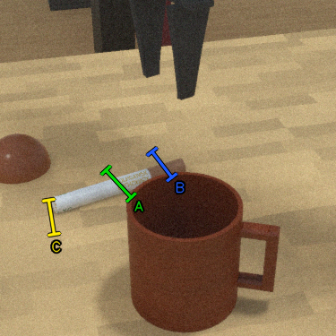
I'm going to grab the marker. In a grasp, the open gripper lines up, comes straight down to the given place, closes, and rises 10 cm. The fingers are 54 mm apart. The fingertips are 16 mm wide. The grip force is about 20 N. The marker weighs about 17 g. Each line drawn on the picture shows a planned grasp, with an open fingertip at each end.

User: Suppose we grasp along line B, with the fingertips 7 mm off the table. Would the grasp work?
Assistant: Yes.
